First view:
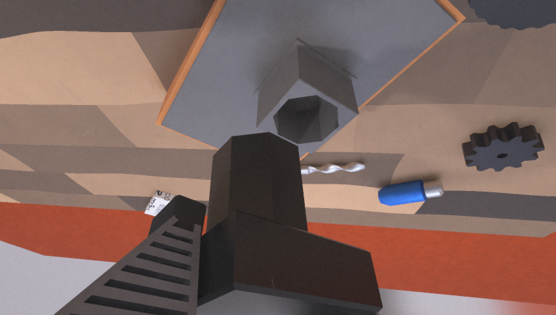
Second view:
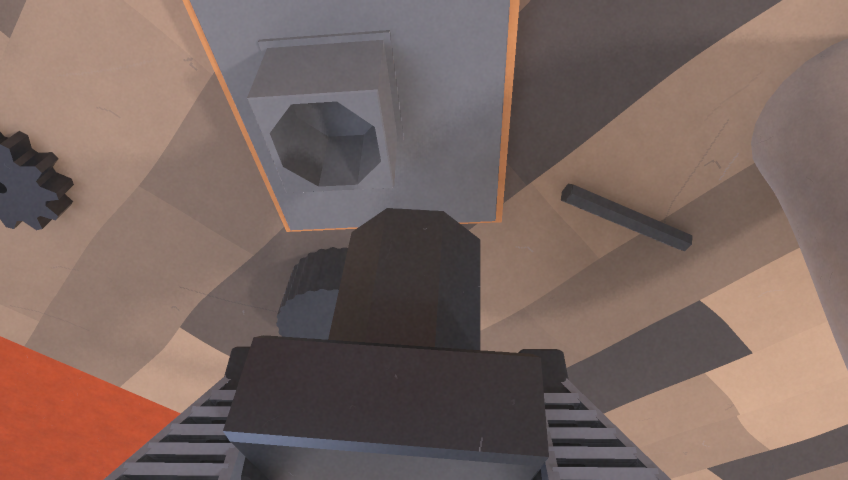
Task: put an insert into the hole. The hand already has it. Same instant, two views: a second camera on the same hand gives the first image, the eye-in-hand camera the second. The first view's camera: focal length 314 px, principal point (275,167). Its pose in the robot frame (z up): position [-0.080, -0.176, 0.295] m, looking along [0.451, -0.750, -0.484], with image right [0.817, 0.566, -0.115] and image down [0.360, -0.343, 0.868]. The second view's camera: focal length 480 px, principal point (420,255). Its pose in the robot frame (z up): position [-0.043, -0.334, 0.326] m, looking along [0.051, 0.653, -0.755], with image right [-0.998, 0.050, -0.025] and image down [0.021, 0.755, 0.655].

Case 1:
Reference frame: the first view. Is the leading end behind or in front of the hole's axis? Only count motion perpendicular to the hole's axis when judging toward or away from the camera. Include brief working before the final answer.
The first view: leading end at (258,159), hole at (306,121)
The second view: leading end at (416,249), hole at (326,147)
Let g be the gap along the axis, d the offset away from the first view's camera, and s the offset to the right in the first view
s ≈ -19.4 mm
In the first view it looks 11.8 mm out along the axis: 0.69 g + 0.72 d + 0.07 s = 11.8
In the second view it looks 17.9 mm out along the axis: 0.65 g - 0.41 d + 0.64 s = 17.9
Solving: g = 36.3 mm, d = -16.5 mm
So: In front
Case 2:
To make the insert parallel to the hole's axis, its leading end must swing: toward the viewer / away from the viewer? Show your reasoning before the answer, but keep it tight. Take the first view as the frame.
Leading end at (258,159)
30 mm back along its center line: (259,240)
If it were straight, that would be at (253,238)
The difference has a component of 1.7 px away from the viewer
At about 1.52 px/mm, that's 1.7 / 1.52 = 1.1 mm
Its back end leans asin(1.1 / 30) = 2° that way, so its leading end points toward the viewer
So: Away
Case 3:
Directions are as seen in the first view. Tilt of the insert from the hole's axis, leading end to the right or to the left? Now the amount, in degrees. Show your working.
Leading end at (258,159)
30 mm back along its center line: (259,240)
If it were straight, that would be at (253,238)
The difference has a component of 5.7 px to the right
At about 3.39 px/mm, that's 5.7 / 3.39 = 1.7 mm
Its back end leans asin(1.7 / 30) = 3° that way, so its leading end points to the left
So: Left, 3°
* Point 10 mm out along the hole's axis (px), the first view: (307,137)
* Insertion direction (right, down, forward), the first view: [0.01, -0.79, 0.62]
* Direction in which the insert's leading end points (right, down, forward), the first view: [-0.05, -0.81, 0.59]
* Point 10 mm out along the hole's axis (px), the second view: (322,171)
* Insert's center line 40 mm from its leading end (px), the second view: (398,419)
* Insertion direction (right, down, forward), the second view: [0.01, -0.78, 0.62]
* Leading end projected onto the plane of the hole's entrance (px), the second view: (418,148)
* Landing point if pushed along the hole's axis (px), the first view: (261,93)
